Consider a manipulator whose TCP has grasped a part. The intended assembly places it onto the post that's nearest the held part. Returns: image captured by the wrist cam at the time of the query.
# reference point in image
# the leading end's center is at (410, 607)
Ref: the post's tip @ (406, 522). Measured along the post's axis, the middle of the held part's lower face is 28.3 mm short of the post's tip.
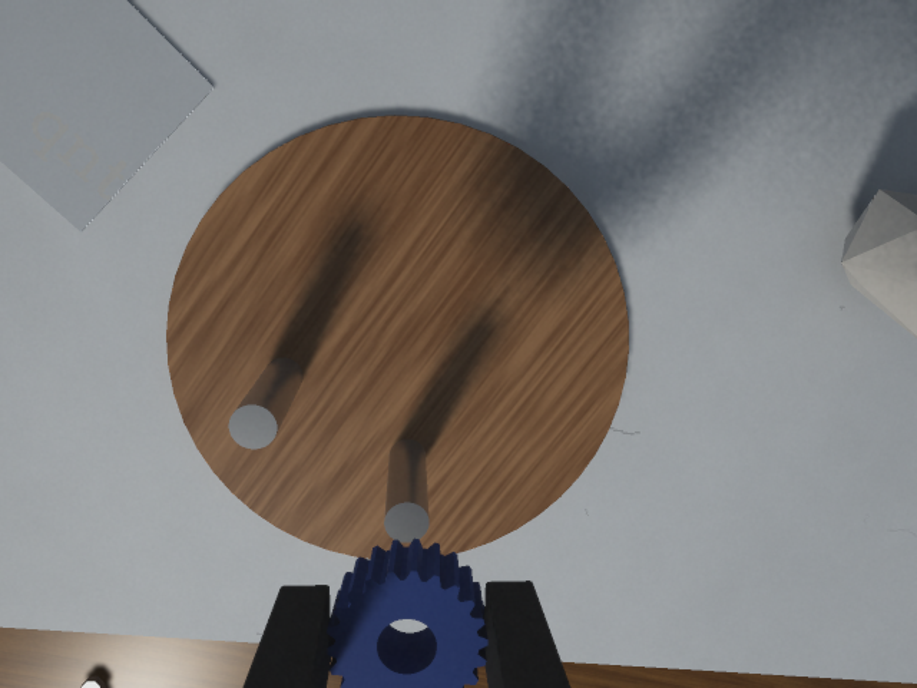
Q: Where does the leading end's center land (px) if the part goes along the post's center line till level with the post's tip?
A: (410, 536)

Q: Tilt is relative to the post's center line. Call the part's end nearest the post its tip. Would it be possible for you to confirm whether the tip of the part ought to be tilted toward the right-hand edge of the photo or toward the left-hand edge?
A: It ought to be tilted toward the left-hand edge.

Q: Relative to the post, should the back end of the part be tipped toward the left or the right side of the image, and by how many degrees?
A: Toward the right side, 2 degrees

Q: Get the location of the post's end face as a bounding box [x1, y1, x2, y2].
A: [384, 502, 429, 542]

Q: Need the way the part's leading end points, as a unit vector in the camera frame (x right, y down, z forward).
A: [-0.03, -0.16, 0.99]

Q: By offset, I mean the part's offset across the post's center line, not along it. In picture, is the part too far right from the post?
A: Yes

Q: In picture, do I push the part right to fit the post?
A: No

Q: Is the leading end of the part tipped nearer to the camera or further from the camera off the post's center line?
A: Further

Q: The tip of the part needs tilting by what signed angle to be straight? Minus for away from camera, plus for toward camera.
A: +5°

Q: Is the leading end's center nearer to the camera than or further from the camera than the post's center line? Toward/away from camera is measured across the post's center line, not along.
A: Further

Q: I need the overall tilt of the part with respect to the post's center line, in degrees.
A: 6
